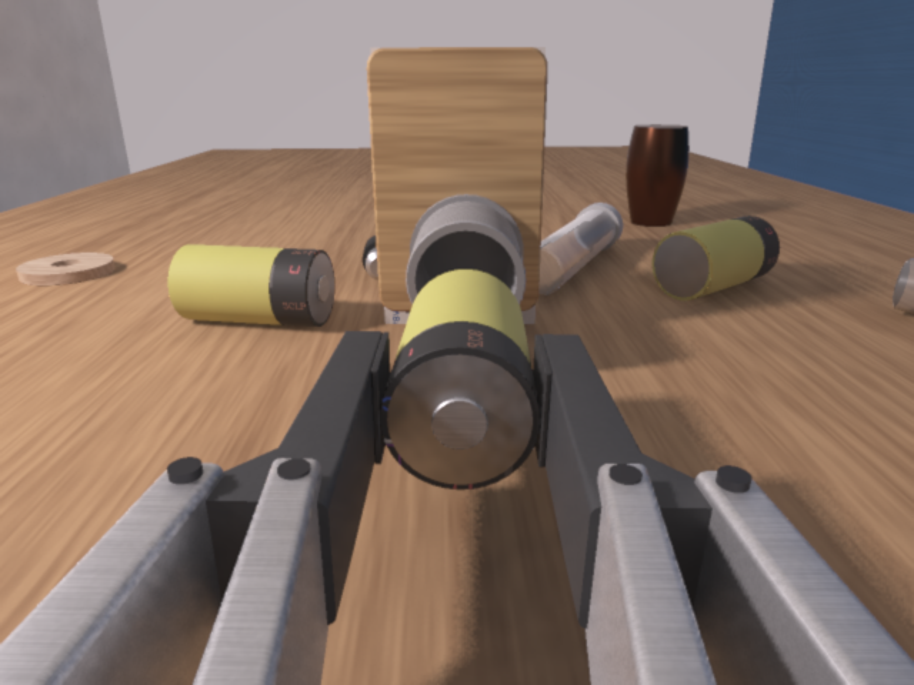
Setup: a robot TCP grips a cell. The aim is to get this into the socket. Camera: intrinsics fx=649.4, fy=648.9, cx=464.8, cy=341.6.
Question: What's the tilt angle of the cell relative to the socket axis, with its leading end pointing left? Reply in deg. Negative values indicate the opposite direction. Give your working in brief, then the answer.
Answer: Leading end at (466, 324)
50 mm back along its center line: (461, 398)
If it were straight, that would be at (464, 402)
The difference has a component of 3.3 px left
At about 4.54 px/mm, that's 3.3 / 4.54 = 0.7 mm
Its rear end leans asin(0.7 / 50) = 1° that way, so its leading end points right
=> -1
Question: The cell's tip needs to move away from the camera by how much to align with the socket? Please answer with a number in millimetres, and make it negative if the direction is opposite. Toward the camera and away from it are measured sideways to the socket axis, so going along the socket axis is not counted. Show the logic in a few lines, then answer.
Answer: Leading end at (466, 324), socket at (465, 281)
Gap along the axis ≈ 28.2 mm
Pushed straight in, it lands at (466, 294)
Its miss has a component of 13.6 px farther from the camera
Scale that way ≈ 2.9 px/mm
Offset = 13.6 / 2.9 = 4.7 mm
=> -4.7
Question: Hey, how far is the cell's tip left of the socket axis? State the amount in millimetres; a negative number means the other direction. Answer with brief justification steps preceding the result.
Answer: Leading end at (466, 324), socket at (465, 281)
Gap along the axis ≈ 28.2 mm
Pushed straight in, it lands at (466, 294)
Its miss has a component of 1.2 px right
Scale that way ≈ 3.02 px/mm
Offset = 1.2 / 3.02 = 0.4 mm
=> -0.4
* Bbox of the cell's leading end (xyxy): [410, 269, 522, 375]
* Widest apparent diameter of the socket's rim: 102 px
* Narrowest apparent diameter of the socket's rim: 97 px
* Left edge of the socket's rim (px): (415, 279)
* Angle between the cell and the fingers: 2 degrees
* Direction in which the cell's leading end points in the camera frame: [0.02, -0.35, 0.93]
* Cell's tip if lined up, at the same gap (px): (465, 308)
